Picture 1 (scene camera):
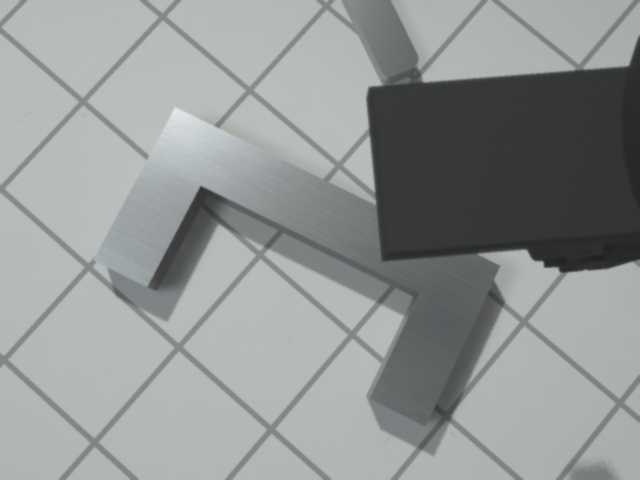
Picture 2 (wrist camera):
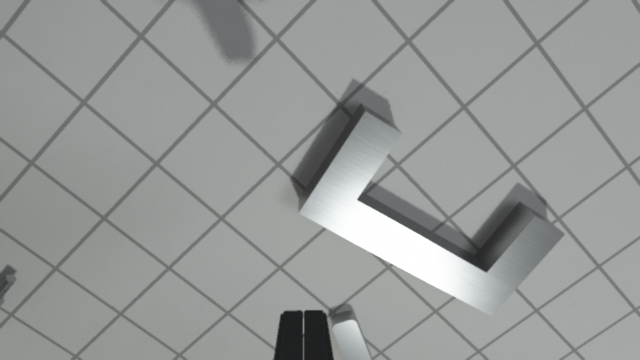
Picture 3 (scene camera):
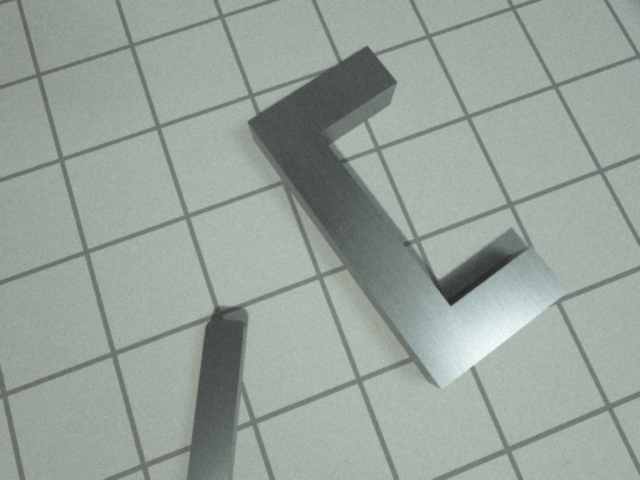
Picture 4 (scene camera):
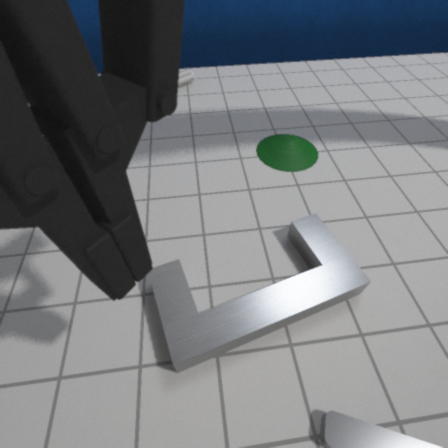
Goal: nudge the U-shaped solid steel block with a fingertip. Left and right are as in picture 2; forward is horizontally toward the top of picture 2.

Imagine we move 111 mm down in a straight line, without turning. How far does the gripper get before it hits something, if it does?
About 99 mm
